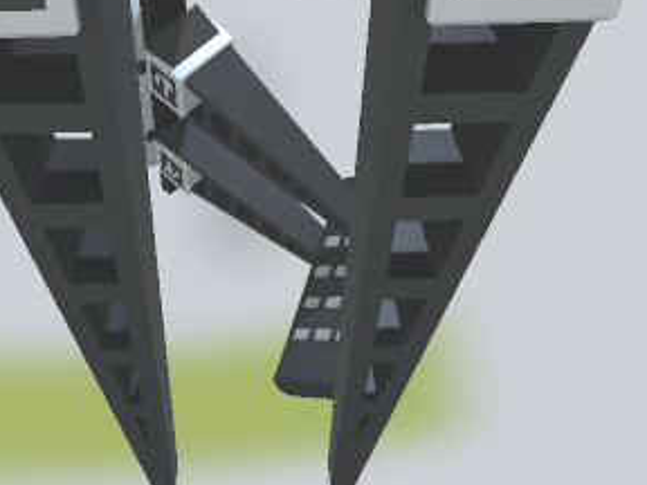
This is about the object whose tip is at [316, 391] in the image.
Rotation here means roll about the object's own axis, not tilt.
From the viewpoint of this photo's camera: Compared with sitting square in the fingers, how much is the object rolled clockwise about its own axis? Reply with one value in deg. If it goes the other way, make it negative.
-32
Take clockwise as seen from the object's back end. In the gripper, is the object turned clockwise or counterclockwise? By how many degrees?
32° clockwise
